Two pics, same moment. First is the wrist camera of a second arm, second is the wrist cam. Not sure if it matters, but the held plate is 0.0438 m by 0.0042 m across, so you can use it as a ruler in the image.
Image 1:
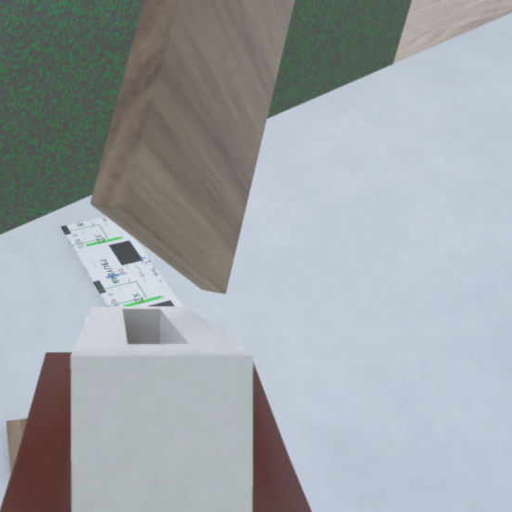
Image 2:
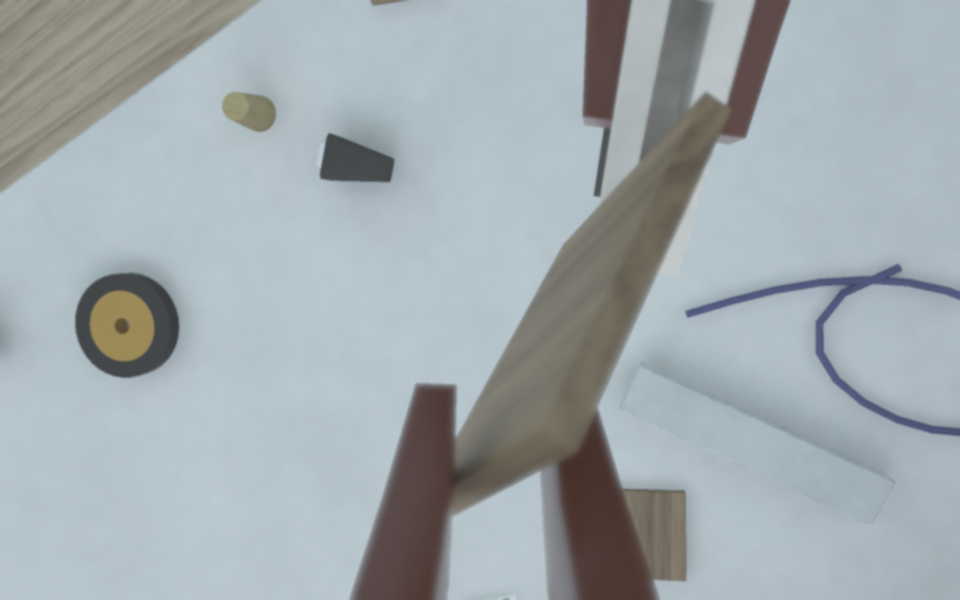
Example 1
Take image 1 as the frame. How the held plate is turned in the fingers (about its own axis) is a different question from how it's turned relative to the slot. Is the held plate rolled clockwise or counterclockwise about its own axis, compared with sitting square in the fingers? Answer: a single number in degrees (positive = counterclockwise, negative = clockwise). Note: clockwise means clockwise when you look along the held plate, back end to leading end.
-20

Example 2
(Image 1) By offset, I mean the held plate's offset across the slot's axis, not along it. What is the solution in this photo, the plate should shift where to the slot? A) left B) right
A

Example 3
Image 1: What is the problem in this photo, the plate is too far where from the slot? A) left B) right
B

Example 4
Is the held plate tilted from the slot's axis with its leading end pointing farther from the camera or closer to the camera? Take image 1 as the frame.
Closer

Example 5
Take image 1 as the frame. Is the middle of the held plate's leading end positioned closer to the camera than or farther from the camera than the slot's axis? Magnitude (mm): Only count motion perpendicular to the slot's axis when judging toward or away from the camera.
Farther, 3.8 mm

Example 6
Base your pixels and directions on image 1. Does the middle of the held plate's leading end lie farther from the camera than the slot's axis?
Yes

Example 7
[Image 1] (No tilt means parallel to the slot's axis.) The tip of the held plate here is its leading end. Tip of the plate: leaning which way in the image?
Left

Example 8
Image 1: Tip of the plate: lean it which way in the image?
Right

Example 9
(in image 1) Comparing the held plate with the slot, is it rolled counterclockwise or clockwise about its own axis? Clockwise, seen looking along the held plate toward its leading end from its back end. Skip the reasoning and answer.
Clockwise

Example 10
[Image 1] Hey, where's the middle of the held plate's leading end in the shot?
(170, 258)

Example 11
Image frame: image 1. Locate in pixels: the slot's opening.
(147, 322)

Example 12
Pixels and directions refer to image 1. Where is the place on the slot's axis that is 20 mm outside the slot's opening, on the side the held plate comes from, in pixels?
(147, 165)

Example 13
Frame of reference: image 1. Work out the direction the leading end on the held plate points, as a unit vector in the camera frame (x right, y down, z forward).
[-0.25, 0.96, -0.13]

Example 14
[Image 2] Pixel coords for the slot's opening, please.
(662, 140)

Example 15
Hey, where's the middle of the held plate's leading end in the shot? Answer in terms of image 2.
(634, 186)

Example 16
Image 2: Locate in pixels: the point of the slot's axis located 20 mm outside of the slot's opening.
(656, 218)

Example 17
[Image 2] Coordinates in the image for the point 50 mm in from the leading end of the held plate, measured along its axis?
(495, 457)

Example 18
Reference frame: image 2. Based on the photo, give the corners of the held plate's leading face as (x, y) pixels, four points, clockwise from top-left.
(706, 89), (732, 108), (582, 256), (563, 244)

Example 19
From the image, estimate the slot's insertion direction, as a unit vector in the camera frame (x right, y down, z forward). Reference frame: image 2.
[0.20, -0.69, 0.70]

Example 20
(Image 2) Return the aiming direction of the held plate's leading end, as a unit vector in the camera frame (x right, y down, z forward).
[0.44, -0.73, 0.52]

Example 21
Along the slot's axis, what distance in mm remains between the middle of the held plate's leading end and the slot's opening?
8.1 mm

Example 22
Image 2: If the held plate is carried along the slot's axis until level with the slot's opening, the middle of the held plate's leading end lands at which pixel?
(637, 157)

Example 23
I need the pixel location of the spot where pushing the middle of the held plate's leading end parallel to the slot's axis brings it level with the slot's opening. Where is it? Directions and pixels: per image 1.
(170, 319)

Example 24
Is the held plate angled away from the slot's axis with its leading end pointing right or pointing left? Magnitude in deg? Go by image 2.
Right, 15°
